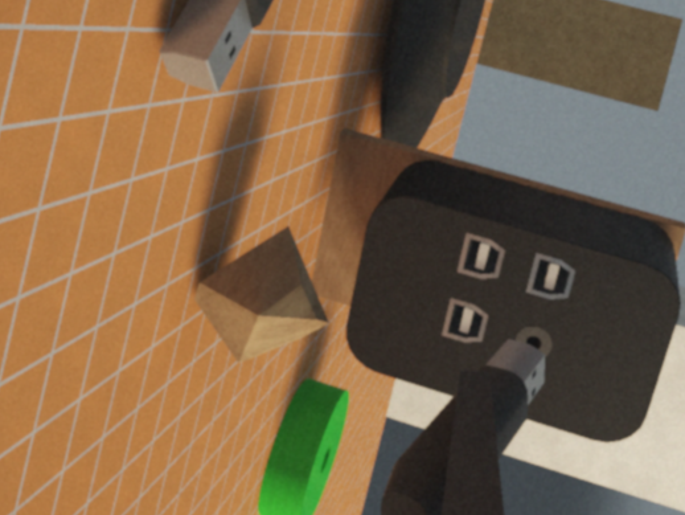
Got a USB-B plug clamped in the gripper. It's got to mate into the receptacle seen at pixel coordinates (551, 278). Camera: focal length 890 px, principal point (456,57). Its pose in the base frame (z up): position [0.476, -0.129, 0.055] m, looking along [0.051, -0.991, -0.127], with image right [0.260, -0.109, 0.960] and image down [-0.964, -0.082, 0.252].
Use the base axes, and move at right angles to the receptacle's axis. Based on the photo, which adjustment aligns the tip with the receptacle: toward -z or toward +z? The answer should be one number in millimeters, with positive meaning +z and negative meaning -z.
+2.2

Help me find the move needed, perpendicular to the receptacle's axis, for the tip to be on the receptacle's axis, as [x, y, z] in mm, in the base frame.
[-5.2, -1.8, 2.2]

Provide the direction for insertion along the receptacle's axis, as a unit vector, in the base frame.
[0.32, -0.95, 0.00]

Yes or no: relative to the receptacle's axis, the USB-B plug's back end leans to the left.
Yes

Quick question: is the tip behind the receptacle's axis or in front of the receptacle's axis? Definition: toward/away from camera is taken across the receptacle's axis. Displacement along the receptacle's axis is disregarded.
In front

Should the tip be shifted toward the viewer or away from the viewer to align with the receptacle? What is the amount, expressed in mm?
Away, 5.7 mm

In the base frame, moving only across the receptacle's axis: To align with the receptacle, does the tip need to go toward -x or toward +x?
-x

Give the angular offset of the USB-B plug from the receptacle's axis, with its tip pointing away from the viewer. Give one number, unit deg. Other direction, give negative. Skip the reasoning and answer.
+1

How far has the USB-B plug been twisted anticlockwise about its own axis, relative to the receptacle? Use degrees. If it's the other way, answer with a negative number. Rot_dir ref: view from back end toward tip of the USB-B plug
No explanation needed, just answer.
+12

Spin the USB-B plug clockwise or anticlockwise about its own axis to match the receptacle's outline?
Clockwise

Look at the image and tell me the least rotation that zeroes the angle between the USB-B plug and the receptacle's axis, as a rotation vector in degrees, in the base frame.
[15, 5, 0]

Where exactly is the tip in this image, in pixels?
(526,363)

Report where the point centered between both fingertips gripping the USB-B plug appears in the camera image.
(474,422)

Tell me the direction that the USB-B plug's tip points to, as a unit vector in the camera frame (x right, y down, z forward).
[0.44, -0.16, 0.89]

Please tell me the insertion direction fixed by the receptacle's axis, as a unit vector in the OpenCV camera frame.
[0.19, -0.23, 0.96]

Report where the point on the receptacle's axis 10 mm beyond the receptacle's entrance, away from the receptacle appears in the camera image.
(547,299)

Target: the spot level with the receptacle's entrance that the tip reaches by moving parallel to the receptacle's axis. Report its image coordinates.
(547,255)
